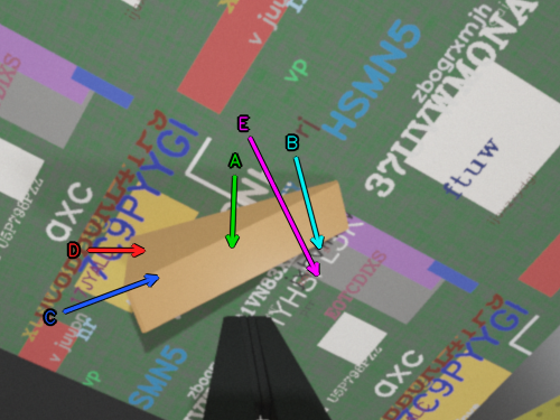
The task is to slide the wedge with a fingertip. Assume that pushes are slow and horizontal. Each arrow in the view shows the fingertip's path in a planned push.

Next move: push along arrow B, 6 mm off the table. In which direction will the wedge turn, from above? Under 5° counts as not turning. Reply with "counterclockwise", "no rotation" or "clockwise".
clockwise

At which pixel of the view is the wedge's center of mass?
(210, 254)

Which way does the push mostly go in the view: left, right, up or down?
down
